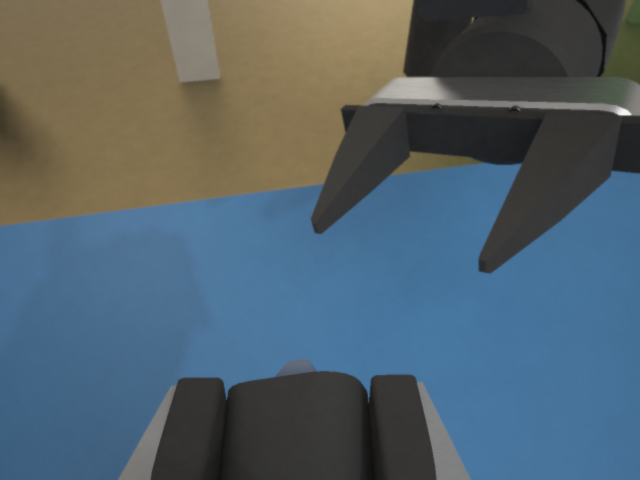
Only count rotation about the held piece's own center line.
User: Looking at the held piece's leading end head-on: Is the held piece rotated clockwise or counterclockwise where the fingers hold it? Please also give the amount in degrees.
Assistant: Clockwise, 19 deg

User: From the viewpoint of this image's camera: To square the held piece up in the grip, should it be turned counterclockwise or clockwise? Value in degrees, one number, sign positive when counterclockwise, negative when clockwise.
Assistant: -19

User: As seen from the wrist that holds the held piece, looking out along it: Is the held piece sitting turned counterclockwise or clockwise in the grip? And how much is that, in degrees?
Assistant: Counterclockwise, 19 deg

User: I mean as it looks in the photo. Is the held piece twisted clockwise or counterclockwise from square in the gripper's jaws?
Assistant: Counterclockwise

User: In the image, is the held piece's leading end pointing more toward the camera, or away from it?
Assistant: Away
